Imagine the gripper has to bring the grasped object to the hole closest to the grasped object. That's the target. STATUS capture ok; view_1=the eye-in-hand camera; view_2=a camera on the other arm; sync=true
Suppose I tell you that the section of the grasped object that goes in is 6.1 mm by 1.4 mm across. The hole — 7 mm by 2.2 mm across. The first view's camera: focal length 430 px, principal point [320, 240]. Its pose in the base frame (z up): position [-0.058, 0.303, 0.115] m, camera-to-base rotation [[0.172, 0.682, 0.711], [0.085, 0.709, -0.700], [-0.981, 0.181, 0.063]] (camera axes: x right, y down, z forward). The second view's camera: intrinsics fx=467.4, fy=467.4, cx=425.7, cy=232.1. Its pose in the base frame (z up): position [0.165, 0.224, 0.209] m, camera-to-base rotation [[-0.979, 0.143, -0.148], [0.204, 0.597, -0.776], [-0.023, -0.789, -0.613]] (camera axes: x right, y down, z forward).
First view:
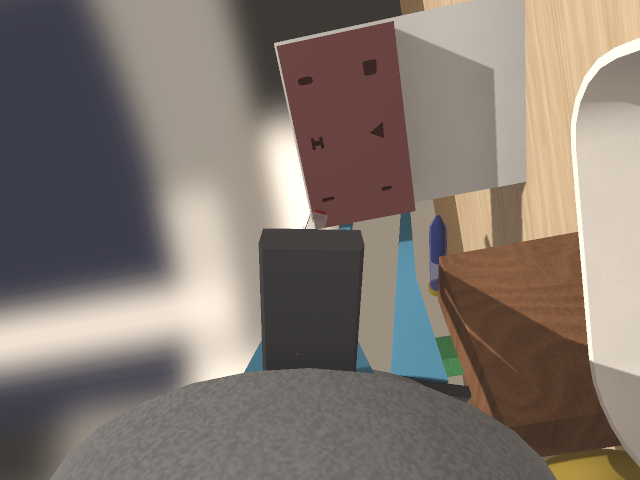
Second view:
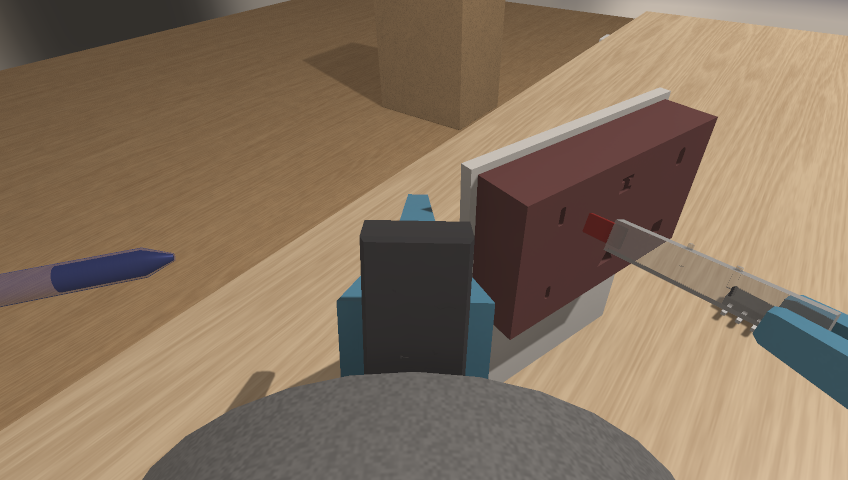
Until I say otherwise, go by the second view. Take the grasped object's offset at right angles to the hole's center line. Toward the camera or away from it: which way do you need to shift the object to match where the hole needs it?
Away

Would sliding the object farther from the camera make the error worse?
No

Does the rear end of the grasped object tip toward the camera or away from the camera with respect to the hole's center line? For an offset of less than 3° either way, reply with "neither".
Toward

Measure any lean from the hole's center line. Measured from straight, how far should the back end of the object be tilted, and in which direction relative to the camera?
3.6°, away from the camera

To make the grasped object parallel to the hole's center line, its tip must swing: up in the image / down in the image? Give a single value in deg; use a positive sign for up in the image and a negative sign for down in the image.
5.3

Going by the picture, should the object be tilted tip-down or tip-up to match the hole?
tip-up

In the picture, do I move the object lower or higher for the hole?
Move it lower in the picture.

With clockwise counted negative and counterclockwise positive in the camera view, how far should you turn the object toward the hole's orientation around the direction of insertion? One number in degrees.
+24.2°

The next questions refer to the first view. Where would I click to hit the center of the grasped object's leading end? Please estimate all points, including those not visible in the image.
[320, 211]

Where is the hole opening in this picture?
[328, 199]

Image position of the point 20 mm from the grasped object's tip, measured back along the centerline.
[316, 224]

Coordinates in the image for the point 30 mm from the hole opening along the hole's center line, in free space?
[330, 217]

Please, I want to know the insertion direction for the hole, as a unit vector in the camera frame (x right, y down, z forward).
[-0.01, -0.38, 0.92]

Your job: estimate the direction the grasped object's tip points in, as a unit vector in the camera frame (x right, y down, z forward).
[0.10, -0.39, 0.92]

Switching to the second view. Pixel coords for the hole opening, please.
[562, 216]

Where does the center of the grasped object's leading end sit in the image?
[587, 222]

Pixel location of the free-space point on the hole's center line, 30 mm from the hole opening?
[646, 268]

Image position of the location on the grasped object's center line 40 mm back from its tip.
[730, 288]

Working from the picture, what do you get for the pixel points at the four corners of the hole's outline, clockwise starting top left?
[561, 209], [566, 206], [562, 224], [558, 226]

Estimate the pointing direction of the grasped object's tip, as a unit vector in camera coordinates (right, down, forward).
[-0.58, -0.40, 0.71]

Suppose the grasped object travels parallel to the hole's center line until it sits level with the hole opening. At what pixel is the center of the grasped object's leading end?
[559, 205]

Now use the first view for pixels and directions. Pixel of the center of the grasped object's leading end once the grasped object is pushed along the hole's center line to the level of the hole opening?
[320, 205]
